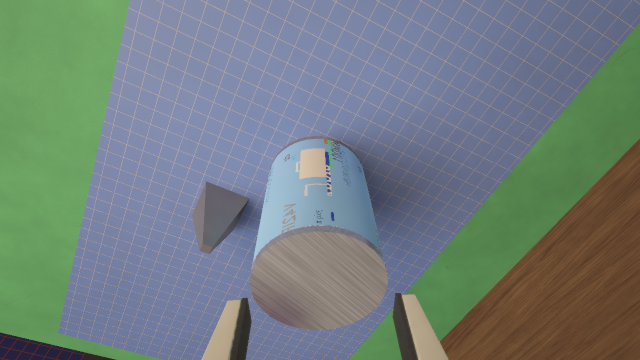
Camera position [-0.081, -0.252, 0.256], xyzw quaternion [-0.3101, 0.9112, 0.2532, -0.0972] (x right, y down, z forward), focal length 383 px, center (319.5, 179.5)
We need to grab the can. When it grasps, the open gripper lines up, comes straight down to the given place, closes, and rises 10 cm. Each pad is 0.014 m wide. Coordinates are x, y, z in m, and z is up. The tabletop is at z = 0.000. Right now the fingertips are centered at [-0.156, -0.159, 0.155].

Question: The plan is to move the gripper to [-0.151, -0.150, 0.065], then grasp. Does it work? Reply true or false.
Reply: false

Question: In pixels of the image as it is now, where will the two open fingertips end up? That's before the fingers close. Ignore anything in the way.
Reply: [254, 192] and [348, 189]
